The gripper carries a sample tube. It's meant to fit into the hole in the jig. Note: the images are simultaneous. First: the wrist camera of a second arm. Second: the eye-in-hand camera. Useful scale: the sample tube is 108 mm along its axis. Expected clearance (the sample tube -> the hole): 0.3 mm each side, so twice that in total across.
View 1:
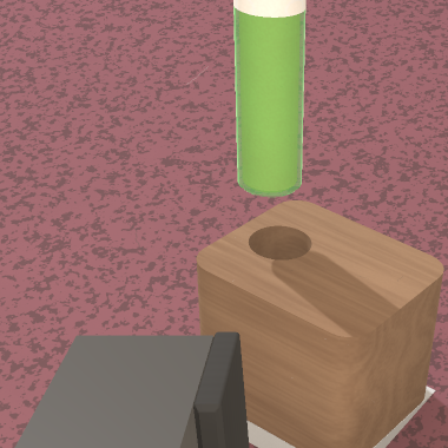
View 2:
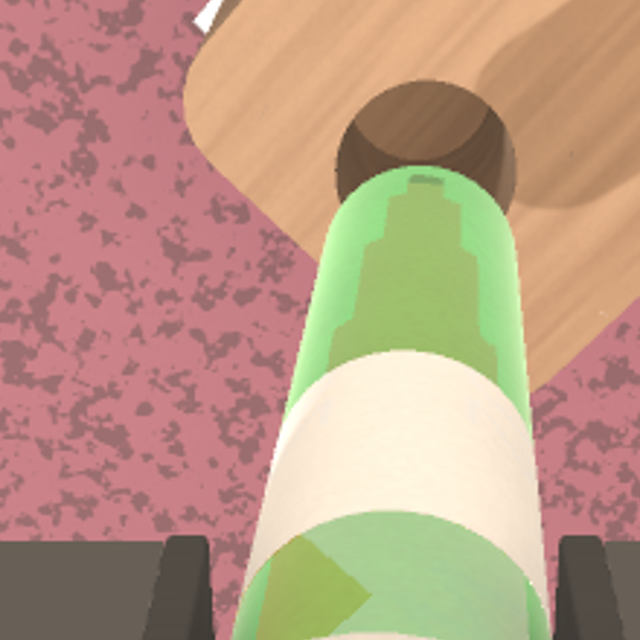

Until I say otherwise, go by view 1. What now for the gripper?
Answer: Swing the sample tube's back end 2 degrees closer to the camera, pivoting on its tip. Move the sample tube 3.5 mm right and 0.7 mm closer to the camera. Then guide it straight in.
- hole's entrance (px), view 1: (280, 242)
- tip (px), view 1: (269, 183)
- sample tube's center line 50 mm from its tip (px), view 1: (269, 17)
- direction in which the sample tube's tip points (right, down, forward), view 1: [-0.07, 0.76, 0.64]
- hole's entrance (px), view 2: (426, 174)
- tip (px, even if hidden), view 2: (419, 260)
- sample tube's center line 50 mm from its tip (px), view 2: (405, 458)
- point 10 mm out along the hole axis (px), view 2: (428, 199)
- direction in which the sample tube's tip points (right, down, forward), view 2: [0.04, -0.53, 0.85]
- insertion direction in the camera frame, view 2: [0.00, -0.52, 0.85]
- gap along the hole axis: 20.6 mm
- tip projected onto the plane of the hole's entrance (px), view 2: (416, 205)
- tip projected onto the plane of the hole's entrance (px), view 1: (269, 241)
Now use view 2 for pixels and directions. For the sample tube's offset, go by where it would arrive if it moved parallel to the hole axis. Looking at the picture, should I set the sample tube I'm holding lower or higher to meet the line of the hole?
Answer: higher
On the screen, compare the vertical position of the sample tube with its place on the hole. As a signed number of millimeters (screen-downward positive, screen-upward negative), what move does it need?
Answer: -3.4 mm
